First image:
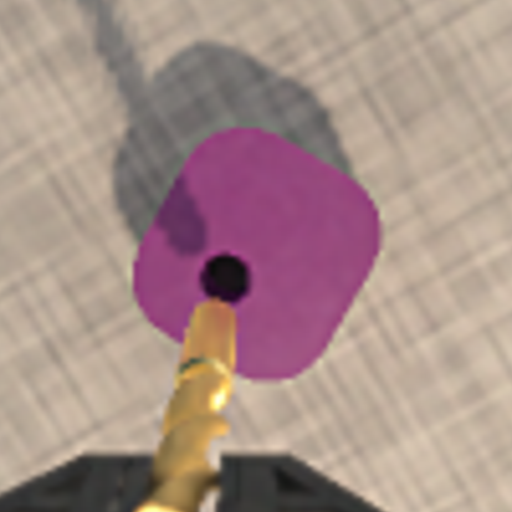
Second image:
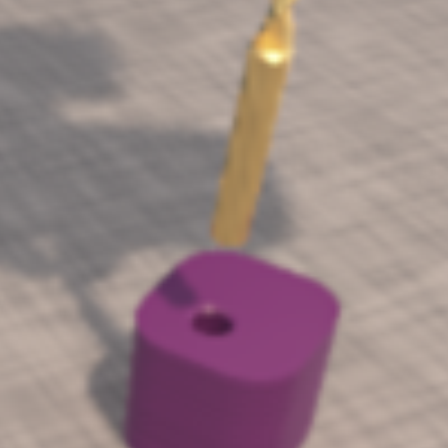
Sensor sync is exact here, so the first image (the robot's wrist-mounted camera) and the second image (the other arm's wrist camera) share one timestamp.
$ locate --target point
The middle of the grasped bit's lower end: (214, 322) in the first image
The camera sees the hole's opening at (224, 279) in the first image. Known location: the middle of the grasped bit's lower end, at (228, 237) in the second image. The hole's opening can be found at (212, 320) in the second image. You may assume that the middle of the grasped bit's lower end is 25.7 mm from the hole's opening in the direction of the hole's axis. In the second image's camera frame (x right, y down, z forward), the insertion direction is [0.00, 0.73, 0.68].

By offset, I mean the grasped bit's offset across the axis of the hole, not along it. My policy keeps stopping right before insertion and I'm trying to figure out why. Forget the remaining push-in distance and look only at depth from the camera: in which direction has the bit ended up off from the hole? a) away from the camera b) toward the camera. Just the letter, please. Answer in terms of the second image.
b

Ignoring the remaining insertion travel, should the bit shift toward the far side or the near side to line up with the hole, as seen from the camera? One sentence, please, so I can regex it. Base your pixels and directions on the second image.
It should shift toward the far side.

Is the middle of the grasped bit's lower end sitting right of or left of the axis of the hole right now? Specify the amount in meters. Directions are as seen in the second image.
right, 0.0006 m

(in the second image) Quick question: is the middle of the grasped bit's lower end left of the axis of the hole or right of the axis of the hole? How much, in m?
right, 0.0006 m

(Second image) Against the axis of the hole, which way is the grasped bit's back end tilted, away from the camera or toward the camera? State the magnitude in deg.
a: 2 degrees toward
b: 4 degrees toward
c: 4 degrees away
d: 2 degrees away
b

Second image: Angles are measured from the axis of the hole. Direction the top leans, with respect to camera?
Toward the camera.

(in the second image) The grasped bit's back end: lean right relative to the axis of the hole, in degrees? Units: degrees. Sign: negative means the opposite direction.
+3
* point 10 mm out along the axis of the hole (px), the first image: (220, 283)
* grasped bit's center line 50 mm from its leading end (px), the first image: (200, 399)
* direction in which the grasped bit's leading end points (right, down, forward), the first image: [0.00, -0.22, 0.97]
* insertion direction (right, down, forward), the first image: [0.04, -0.15, 0.99]
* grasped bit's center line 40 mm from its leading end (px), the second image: (267, 63)
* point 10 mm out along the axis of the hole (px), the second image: (217, 284)
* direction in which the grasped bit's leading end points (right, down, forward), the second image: [-0.03, 0.68, 0.74]
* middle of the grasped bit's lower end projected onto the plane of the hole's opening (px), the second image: (212, 334)
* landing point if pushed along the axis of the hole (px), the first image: (224, 305)
